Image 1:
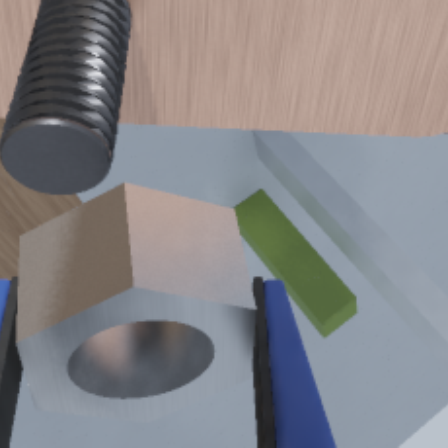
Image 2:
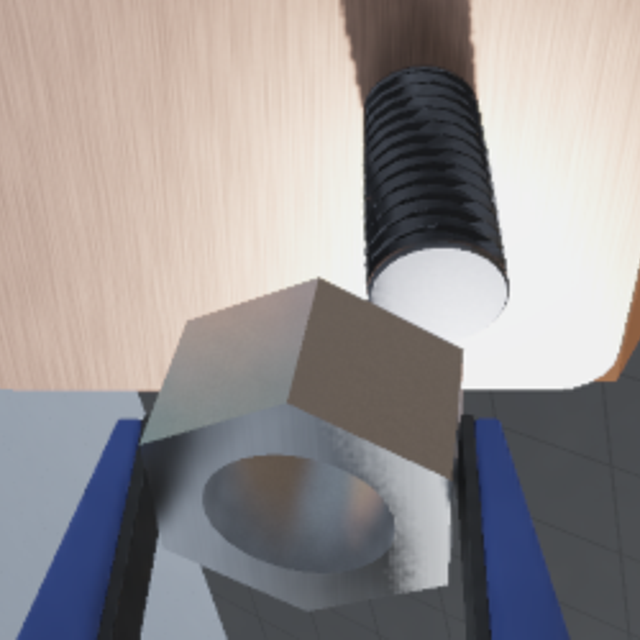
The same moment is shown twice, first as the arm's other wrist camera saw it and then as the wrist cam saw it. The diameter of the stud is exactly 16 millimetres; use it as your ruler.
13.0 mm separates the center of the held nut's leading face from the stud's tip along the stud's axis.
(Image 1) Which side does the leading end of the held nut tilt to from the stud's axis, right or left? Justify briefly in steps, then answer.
Leading end at x=132, y=256
10 mm back along its center line: x=139, y=331
If it were straight, that would be at x=124, y=332
The difference has a component of 14.4 px right
At about 8.65 px/mm, that's 14.4 / 8.65 = 1.7 mm
Its back end leans asin(1.7 / 10) = 10° that way, so its leading end points left
=> left
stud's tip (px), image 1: x=54, y=161
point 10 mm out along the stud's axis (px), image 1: x=41, y=222
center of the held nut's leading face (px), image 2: x=327, y=385
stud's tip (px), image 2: x=438, y=297
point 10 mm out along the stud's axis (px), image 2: x=446, y=373
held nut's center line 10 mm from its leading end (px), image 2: x=306, y=478
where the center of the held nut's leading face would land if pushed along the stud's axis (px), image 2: x=328, y=283
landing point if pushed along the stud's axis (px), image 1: x=140, y=175
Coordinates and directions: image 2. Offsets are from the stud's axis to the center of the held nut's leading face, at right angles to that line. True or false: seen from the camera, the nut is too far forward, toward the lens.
True
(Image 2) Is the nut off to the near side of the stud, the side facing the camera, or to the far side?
near
